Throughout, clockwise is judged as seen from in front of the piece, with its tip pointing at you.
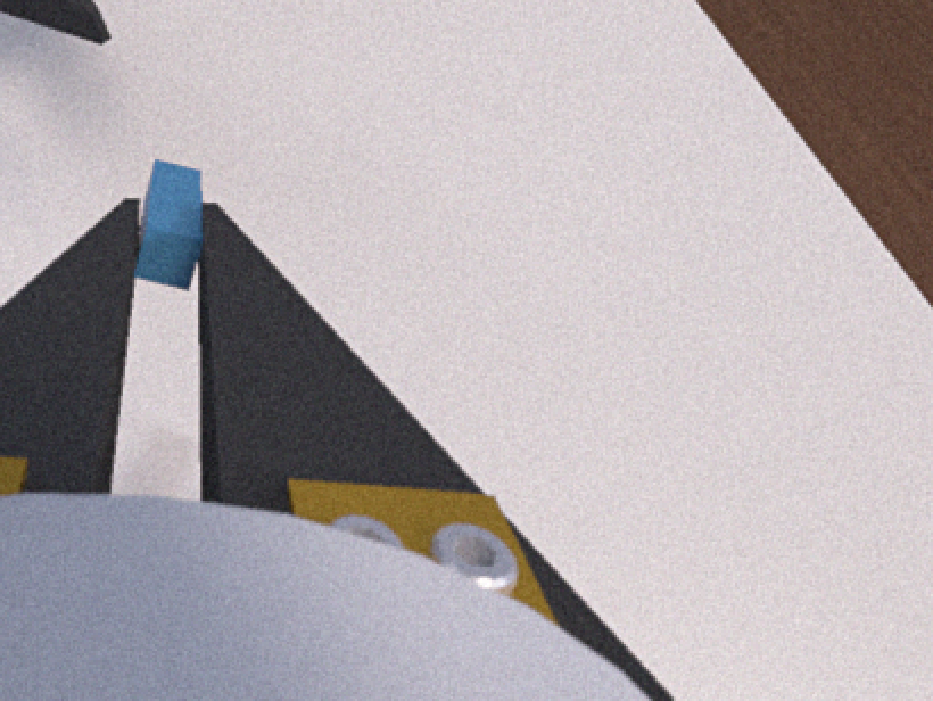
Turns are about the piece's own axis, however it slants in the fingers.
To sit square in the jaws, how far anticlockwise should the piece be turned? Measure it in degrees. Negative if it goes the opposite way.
-11.2
